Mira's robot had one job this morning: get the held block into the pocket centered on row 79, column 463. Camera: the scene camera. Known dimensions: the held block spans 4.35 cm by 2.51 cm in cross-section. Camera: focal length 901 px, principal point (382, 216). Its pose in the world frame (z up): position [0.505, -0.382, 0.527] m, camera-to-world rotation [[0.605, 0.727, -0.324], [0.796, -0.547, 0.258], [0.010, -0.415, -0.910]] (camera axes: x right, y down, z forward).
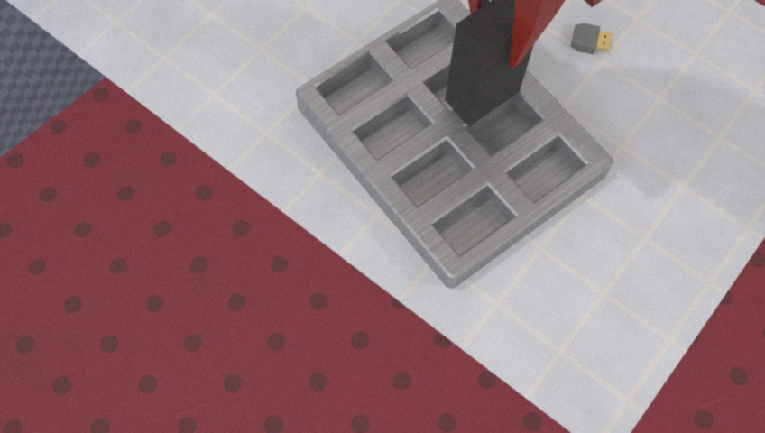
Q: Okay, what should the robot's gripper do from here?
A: Swing the held block's back end 2 degrees away from the camera, pivoting on its tip. Shift the held block 14.0 mm left and 12.3 mm away from the camera. Then guide it straight in.
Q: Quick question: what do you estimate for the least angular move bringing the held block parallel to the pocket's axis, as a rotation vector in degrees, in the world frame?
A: [-1, -2, 0]
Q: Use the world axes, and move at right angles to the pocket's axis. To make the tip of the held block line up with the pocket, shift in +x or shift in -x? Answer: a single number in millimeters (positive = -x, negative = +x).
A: 18.6
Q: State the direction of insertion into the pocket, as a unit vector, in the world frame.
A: [0.00, 0.00, -1.00]
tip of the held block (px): (482, 95)
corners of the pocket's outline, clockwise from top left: (425, 82), (477, 49), (502, 75), (450, 110)
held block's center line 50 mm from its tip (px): (491, 54)
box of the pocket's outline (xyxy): [425, 49, 502, 110]
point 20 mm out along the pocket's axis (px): (466, 61)
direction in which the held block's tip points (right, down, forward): [-0.01, 0.38, 0.92]
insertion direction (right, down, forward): [-0.01, 0.41, 0.91]
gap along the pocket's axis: 2.6 mm
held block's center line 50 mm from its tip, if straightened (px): (491, 51)
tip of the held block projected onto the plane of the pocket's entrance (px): (481, 98)
